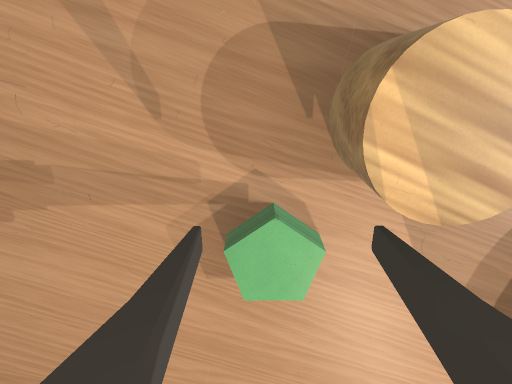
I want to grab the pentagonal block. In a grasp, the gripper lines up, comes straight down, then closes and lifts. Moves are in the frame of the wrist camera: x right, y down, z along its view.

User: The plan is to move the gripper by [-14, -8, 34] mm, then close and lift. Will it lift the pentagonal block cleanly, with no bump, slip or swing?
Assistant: No

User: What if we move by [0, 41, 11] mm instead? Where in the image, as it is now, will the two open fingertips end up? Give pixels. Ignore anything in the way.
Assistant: [206, 336] and [362, 336]

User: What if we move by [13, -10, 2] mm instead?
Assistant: [238, 209] and [406, 208]

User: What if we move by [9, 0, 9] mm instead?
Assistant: [228, 234] and [387, 233]
